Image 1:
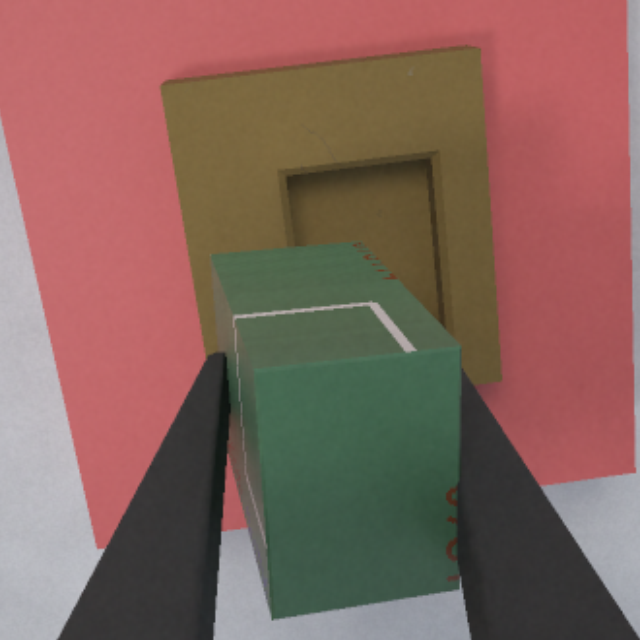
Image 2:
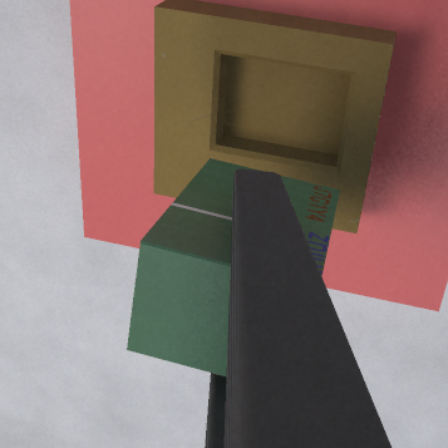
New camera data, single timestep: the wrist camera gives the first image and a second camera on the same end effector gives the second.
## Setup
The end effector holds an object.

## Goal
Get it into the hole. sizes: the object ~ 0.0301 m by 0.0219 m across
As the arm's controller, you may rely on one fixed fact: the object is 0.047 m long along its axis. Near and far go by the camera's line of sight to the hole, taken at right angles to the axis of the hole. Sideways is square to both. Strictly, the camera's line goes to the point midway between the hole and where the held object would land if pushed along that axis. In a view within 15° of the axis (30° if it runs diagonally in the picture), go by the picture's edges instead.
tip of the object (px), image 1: [292, 345]
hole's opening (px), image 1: [369, 263]
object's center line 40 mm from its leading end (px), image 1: [350, 461]
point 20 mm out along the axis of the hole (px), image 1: [383, 294]
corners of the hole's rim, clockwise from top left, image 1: [285, 177], [432, 159], [448, 343], [310, 362]
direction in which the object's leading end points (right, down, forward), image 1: [-0.23, -0.35, 0.91]
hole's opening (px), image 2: [278, 113]
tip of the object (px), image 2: [265, 217]
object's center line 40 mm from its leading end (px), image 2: [226, 301]
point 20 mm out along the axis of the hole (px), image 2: [260, 144]
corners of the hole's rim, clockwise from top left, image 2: [219, 55], [350, 77], [335, 169], [214, 146]
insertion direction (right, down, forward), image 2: [0.22, -0.50, 0.84]
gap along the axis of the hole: 27 mm
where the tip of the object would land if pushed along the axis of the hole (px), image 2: [288, 168]
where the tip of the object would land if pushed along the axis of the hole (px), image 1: [287, 297]

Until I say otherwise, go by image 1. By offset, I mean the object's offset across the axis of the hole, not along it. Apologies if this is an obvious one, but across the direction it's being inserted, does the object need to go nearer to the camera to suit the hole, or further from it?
nearer

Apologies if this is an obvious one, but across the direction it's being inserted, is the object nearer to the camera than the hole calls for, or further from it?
further

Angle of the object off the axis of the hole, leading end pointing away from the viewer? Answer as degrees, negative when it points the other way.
-3

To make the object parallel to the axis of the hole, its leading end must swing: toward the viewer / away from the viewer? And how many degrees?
away, 3°

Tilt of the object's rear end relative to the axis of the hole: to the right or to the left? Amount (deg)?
right, 7°

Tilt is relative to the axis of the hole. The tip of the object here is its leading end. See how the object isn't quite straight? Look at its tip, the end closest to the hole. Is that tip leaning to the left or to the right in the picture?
Left

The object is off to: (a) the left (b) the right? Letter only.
a

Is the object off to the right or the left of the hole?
It's off to the left.

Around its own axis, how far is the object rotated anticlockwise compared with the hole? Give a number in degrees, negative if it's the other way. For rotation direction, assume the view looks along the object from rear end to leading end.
-4

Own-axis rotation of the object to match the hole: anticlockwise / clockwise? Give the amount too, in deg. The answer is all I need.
anticlockwise, 4°
